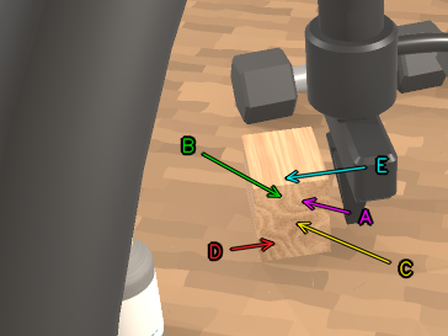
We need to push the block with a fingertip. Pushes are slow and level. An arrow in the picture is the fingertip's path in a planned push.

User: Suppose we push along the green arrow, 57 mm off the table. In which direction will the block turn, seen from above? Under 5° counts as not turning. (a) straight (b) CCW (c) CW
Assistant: b

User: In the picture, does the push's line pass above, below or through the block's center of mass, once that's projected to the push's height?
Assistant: Below it

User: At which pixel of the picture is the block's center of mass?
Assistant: (285, 192)

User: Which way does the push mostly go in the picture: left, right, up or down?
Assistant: right

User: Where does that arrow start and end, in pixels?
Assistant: From (203, 154) to (279, 195)
